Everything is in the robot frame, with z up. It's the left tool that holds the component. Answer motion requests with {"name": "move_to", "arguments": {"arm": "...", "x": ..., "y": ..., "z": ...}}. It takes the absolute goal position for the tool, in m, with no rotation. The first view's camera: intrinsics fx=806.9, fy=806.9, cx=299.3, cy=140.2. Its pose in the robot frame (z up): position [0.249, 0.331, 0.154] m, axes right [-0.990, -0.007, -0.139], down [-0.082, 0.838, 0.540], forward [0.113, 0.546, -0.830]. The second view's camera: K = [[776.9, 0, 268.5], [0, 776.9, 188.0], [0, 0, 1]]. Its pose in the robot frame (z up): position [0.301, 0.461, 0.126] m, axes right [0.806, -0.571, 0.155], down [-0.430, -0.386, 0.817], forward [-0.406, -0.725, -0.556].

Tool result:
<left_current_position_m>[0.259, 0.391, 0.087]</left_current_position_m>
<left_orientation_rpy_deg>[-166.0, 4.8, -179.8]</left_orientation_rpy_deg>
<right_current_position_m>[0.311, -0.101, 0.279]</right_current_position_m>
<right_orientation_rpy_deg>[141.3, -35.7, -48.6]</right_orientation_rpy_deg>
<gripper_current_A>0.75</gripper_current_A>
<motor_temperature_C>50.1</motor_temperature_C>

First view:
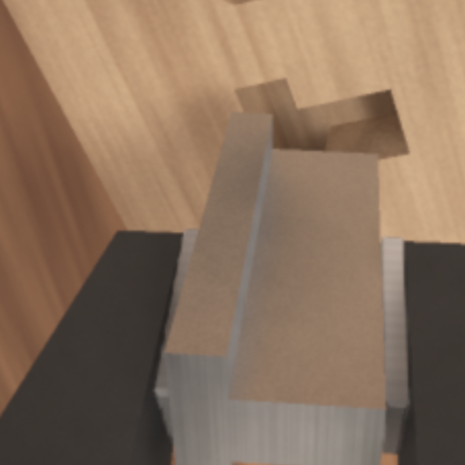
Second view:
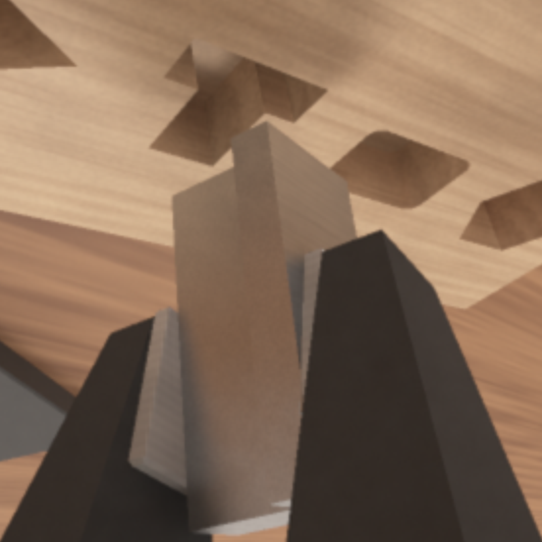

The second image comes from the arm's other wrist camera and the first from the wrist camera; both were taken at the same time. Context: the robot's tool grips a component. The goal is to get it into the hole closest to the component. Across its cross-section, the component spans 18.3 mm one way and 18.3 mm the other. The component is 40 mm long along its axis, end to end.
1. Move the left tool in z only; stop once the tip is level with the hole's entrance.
{"name": "move_to", "arguments": {"arm": "left", "x": 0.259, "y": 0.391, "z": 0.075}}
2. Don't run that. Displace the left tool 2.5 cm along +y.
{"name": "move_to", "arguments": {"arm": "left", "x": 0.259, "y": 0.416, "z": 0.087}}
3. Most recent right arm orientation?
[141.3, -35.7, -48.6]
